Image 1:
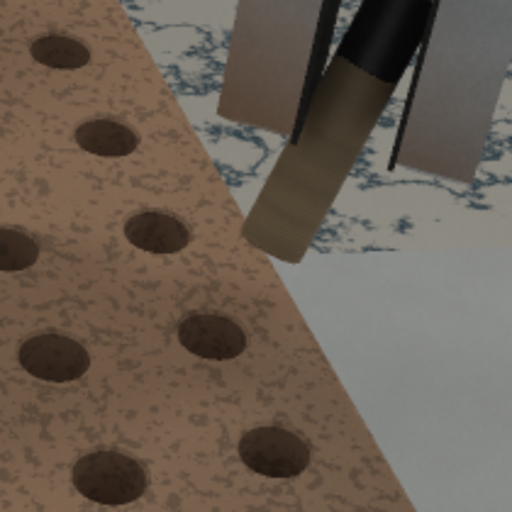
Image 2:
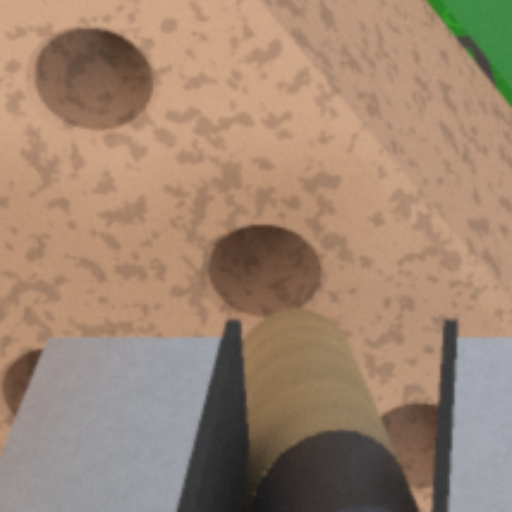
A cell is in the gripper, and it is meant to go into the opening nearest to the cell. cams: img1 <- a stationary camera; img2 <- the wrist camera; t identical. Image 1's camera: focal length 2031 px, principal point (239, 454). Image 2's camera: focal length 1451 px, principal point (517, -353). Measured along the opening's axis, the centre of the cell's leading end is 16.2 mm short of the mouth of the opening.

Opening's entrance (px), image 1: (212, 334)
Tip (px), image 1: (269, 248)
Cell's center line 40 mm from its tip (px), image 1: (396, 12)
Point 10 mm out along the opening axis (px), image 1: (223, 285)
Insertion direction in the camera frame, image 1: [-0.17, 0.71, 0.69]
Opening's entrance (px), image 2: (263, 275)
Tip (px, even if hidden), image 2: (292, 373)
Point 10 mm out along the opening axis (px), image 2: (245, 355)
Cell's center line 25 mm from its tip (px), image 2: (322, 483)
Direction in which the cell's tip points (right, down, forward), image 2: [-0.23, 0.18, 0.96]
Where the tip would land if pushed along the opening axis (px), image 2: (317, 241)
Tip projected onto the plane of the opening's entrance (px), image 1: (250, 327)
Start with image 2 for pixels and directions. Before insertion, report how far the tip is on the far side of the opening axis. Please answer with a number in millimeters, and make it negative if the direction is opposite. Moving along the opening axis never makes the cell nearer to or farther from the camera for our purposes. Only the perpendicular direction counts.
-5.0
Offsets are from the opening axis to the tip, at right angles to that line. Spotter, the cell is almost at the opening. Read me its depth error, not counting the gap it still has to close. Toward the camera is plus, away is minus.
+5.0 mm
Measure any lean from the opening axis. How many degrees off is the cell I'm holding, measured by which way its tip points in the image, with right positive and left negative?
-7.3°
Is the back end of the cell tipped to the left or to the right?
right
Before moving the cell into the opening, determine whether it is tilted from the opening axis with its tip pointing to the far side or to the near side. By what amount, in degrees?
Far side, 30.1°
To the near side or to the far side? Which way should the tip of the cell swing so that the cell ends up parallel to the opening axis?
Near side
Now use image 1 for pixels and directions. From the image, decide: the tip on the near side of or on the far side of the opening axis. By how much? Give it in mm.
Far side, 3.5 mm
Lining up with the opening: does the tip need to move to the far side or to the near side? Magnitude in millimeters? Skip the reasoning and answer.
Near side, 3.5 mm
